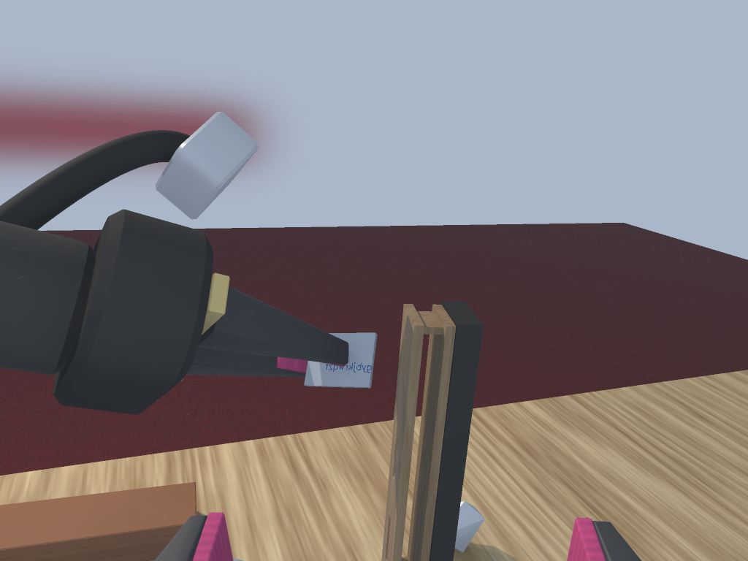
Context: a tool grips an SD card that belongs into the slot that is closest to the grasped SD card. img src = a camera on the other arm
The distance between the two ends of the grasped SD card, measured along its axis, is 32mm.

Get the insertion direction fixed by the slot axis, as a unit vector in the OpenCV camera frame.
[0.99, 0.03, 0.14]
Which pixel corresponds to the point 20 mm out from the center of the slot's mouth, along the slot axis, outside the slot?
(357, 359)
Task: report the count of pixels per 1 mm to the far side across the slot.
0.4
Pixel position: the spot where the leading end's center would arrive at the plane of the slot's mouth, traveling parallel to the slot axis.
(401, 360)
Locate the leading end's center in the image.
(373, 360)
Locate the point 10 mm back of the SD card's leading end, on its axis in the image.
(352, 359)
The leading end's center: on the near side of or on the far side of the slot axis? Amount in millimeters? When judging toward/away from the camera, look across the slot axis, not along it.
Hard to tell from this view: probably between 1 mm to the near side and 9 mm to the far side. A closer look or another angle would help.
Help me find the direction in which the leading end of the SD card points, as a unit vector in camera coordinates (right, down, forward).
[0.92, -0.05, -0.40]
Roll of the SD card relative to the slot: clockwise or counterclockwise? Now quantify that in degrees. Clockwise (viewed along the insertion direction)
39.9 degrees counterclockwise
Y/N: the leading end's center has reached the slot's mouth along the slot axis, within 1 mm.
no
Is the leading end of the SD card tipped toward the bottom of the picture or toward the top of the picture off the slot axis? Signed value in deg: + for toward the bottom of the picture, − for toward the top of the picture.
-0.1
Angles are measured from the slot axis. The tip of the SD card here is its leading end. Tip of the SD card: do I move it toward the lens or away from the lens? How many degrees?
Away from the lens, 32.1°
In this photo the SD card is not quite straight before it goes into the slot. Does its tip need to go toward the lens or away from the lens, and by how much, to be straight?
Away from the lens, 32.1°
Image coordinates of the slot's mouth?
(403, 359)
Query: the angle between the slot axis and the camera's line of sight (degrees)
79.4
